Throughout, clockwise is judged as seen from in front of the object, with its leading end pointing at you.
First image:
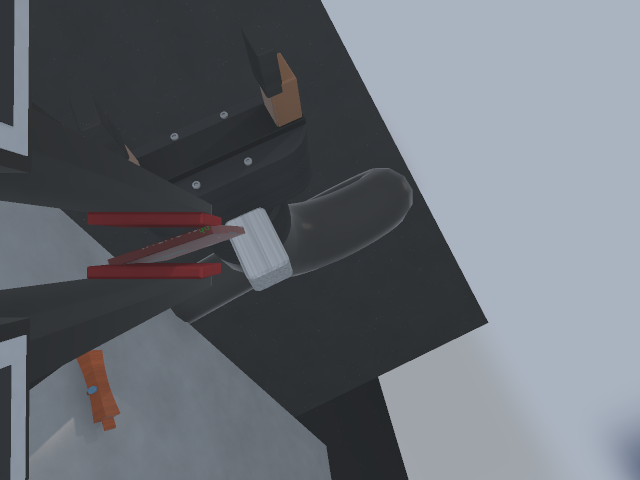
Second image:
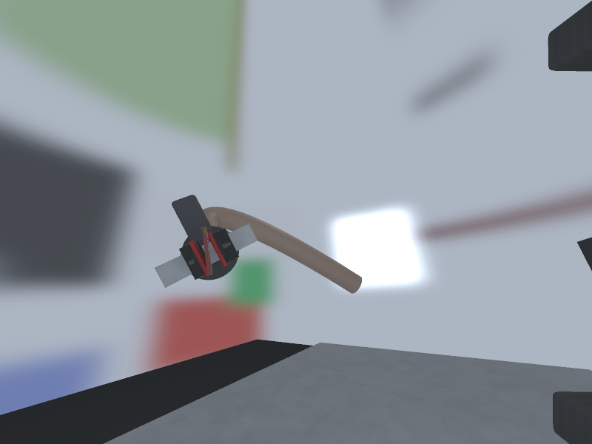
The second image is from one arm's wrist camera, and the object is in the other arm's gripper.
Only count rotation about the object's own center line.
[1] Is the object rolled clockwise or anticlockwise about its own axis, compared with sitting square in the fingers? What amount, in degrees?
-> Clockwise, 19°
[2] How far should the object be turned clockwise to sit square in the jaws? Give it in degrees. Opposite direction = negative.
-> -19
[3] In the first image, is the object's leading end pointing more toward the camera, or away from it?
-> Away
